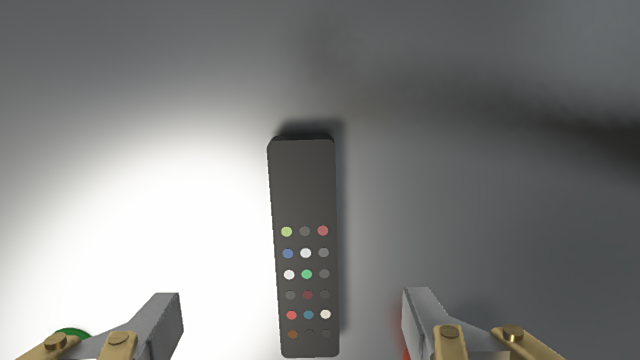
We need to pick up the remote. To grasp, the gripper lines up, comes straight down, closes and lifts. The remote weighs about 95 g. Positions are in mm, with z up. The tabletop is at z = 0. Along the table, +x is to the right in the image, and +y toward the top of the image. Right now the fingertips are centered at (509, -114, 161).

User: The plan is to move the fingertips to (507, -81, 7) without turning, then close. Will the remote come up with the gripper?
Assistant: No

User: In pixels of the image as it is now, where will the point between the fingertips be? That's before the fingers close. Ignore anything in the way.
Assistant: (303, 119)

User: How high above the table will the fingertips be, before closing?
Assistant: 7 mm
